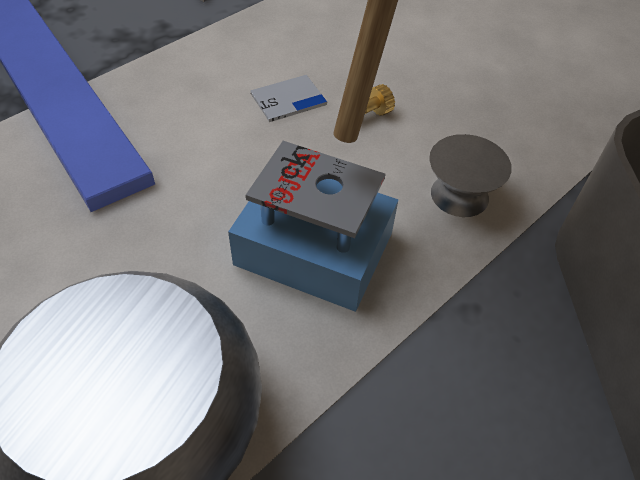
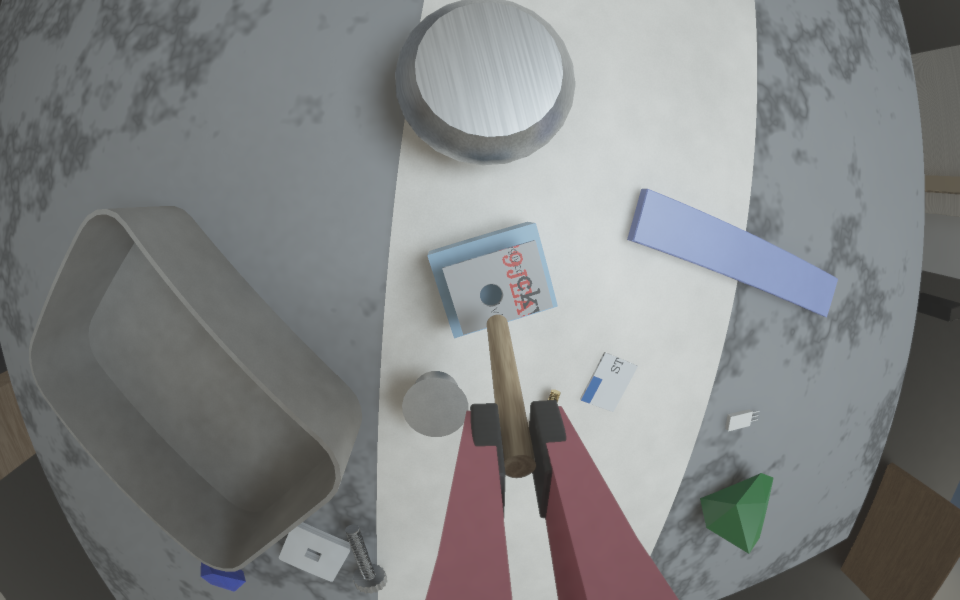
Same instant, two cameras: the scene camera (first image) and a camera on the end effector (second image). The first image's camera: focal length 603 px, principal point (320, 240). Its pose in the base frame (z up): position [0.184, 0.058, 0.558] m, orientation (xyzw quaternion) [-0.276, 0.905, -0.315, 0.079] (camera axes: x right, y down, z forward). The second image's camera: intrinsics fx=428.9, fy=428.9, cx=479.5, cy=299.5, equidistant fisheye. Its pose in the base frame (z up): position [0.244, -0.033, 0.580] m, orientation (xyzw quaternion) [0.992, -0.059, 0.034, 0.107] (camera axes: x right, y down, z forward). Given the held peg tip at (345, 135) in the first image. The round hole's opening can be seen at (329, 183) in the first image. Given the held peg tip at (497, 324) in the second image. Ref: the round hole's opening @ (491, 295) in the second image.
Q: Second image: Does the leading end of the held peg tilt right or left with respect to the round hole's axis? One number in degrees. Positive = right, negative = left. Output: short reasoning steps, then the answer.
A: Leading end at (497, 324)
50 mm back along its center line: (508, 401)
If it were straight, that would be at (517, 369)
The difference has a component of 7.2 px left
At about 3.36 px/mm, that's 7.2 / 3.36 = 2.1 mm
Its back end leans asin(2.1 / 50) = 2° that way, so its leading end points right
=> 2

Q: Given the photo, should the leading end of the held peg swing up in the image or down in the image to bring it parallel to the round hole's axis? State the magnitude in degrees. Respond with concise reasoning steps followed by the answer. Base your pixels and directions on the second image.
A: Leading end at (497, 324)
50 mm back along its center line: (508, 401)
If it were straight, that would be at (517, 369)
The difference has a component of 32.9 px down in the image
At about 3.1 px/mm, that's 32.9 / 3.1 = 10.6 mm
Its back end leans asin(10.6 / 50) = 12° that way, so its leading end points up in the image
=> 12° down

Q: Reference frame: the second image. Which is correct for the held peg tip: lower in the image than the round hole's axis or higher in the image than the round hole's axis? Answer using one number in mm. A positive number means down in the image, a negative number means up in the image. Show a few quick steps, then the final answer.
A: Leading end at (497, 324), round hole at (491, 295)
Gap along the axis ≈ 17.4 mm
Pushed straight in, it lands at (492, 313)
Its miss has a component of 18.3 px down in the image
Scale that way ≈ 2.23 px/mm
Offset = 18.3 / 2.23 = 8.2 mm
=> 8.2
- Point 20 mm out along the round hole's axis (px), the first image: (332, 142)
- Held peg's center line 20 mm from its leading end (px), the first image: (359, 84)
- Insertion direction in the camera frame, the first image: [-0.03, 0.61, 0.79]
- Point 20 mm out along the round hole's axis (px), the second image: (496, 305)
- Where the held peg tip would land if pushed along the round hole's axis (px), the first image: (342, 170)
